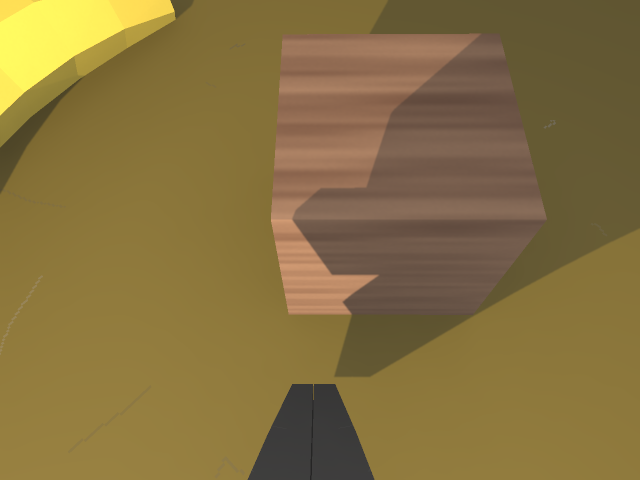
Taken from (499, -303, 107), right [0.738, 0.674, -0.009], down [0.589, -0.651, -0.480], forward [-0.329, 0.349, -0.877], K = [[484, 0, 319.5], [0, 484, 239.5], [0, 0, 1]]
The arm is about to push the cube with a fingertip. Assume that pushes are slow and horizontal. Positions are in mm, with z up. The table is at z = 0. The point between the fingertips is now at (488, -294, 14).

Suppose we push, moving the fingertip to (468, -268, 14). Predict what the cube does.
It slides, and turns clockwise by about 10° (seen from above).

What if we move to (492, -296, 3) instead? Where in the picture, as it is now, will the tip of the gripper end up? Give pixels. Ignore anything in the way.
(321, 442)

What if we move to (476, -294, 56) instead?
(229, 276)
